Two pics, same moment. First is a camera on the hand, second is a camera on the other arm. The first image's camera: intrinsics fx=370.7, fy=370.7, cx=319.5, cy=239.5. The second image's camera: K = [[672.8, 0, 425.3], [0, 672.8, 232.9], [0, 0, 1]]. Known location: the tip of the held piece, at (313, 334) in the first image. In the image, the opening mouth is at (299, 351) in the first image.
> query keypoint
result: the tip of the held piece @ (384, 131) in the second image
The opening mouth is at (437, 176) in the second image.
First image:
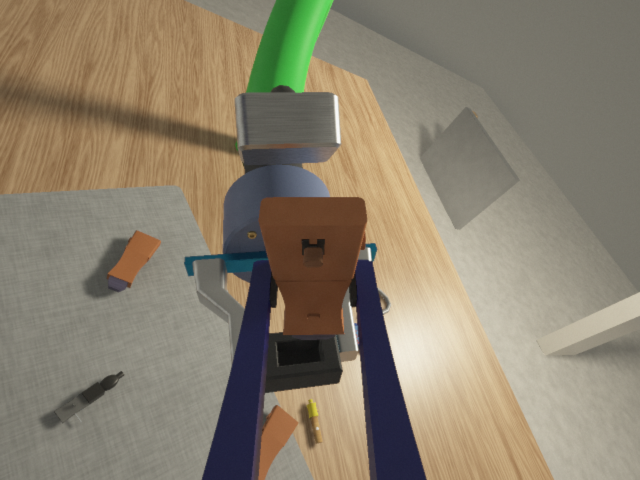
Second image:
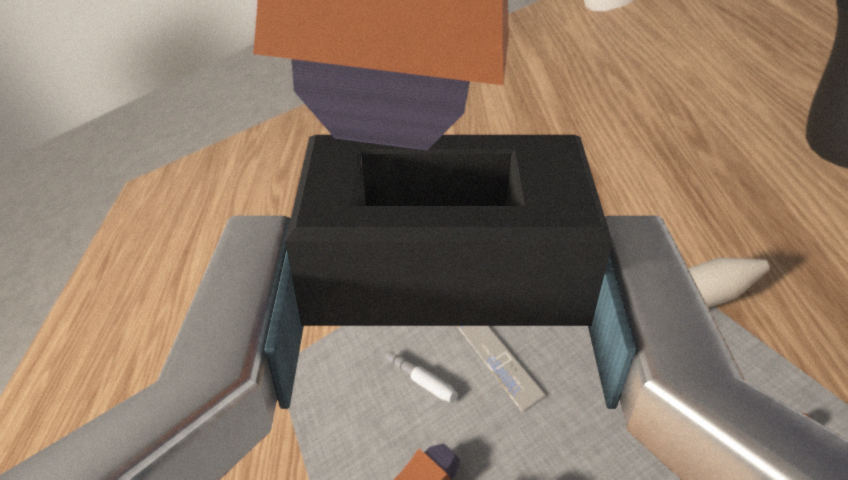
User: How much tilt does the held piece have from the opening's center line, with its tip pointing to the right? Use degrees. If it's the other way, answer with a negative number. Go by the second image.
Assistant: -4
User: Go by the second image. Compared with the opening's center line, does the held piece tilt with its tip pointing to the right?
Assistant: no
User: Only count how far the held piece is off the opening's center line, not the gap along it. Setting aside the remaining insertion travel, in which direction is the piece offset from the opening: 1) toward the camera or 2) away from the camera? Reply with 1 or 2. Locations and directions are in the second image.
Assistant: 1
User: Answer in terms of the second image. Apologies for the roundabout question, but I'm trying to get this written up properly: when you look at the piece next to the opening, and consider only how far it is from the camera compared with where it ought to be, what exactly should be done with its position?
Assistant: Move it farther from the camera
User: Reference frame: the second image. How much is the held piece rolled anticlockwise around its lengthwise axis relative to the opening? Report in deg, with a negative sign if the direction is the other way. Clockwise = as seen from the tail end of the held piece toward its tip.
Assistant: -8
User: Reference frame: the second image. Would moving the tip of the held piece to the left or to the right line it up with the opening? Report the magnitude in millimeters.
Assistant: 6 mm right
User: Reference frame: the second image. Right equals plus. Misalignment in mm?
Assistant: -6 mm
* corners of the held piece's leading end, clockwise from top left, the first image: (301, 328), (325, 328), (325, 339), (301, 339)
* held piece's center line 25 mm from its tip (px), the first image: (313, 304)
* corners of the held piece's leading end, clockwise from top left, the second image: (345, 114), (433, 125), (427, 150), (334, 138)
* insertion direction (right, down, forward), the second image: [0.00, 0.75, 0.67]
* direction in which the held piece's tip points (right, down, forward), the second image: [-0.06, 0.75, 0.66]
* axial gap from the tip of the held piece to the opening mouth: 9 mm
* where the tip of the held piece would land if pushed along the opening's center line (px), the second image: (387, 191)
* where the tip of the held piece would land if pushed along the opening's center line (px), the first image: (312, 343)
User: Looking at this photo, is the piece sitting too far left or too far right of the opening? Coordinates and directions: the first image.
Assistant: It's sitting too far right.
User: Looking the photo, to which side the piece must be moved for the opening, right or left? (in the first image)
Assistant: Left
